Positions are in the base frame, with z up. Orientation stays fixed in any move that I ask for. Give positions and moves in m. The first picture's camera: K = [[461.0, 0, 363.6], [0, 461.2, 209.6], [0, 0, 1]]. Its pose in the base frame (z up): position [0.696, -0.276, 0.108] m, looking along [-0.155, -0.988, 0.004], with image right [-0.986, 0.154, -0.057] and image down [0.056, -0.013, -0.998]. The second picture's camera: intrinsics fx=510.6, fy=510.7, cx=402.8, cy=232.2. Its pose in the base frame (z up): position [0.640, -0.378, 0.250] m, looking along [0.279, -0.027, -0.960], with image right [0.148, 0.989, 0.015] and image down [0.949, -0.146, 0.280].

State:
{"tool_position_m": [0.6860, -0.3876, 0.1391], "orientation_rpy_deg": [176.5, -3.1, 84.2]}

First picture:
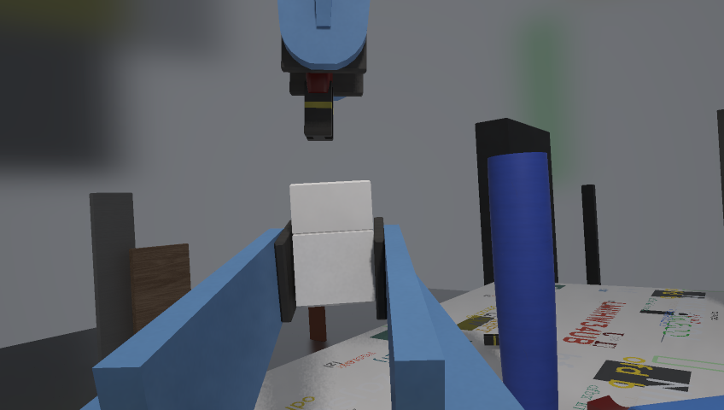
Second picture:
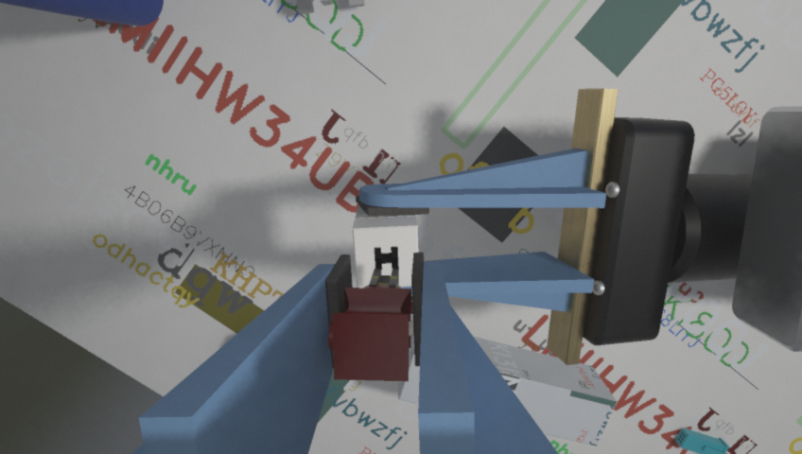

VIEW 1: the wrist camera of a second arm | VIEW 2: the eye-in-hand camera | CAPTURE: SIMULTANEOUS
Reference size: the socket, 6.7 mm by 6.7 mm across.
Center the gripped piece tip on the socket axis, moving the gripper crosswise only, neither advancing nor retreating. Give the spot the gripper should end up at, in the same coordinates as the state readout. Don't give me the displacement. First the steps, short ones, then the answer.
Now at [0.6860, -0.3876, 0.1391]
Move by [-0.0022, 0.0002, 0.0000]
x: 0.6860 - 0.0022 = 0.6838
y: -0.3876 + 0.0002 = -0.3874
z: 0.1391 + 0.0000 = 0.1391
Final answer: [0.6838, -0.3874, 0.1391]
